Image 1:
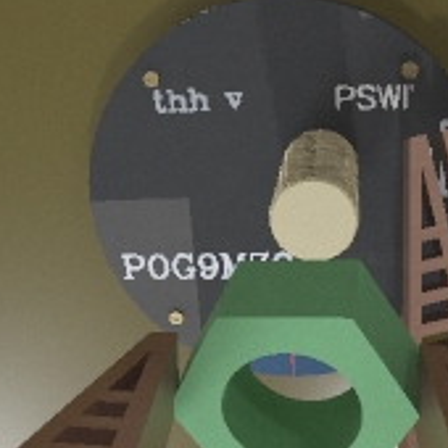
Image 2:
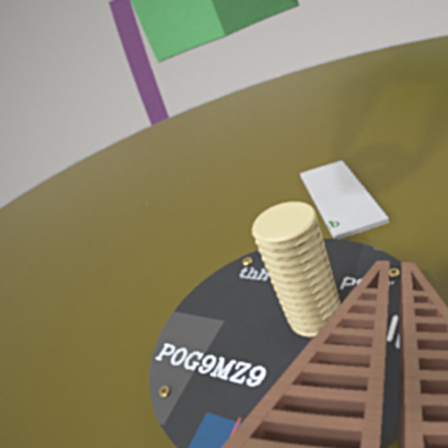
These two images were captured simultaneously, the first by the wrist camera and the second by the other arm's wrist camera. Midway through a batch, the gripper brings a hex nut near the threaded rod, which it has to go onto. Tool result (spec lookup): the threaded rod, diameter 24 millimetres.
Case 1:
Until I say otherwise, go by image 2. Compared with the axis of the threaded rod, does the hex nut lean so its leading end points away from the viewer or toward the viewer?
away

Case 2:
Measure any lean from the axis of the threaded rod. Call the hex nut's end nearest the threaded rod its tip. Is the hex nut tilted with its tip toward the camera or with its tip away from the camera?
It's tilted 2° with its tip away from the camera.

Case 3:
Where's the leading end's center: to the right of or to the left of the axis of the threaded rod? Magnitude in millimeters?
right, 0.5 mm

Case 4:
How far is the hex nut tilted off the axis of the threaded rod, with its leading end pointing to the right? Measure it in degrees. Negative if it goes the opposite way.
6

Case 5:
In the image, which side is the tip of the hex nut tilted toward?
Right

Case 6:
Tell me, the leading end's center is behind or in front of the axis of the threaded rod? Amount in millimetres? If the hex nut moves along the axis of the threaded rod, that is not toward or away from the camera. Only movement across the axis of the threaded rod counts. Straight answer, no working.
in front, 2.0 mm

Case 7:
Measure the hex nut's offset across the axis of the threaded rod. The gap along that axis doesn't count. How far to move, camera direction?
2.0 mm away from the camera.

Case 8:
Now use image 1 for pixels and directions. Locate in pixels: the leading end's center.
x=305, y=348

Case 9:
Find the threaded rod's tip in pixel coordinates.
x=313, y=220

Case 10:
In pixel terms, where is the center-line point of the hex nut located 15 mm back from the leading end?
x=295, y=394

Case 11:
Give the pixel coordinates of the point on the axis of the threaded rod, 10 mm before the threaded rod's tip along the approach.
x=312, y=234

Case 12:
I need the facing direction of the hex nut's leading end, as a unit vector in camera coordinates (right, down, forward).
[0.21, -0.54, 0.82]

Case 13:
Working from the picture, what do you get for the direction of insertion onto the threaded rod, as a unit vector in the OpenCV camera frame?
[0.15, -0.47, 0.87]

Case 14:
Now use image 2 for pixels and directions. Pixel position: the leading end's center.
x=228, y=28

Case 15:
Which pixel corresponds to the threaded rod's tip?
x=283, y=219

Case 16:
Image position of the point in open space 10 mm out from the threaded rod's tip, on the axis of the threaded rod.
x=275, y=195

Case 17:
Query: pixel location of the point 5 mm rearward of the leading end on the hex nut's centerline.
x=222, y=12

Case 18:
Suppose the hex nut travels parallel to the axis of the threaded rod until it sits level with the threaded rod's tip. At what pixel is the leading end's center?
x=285, y=221

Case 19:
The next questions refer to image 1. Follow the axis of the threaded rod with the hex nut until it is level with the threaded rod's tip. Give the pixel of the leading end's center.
x=319, y=225
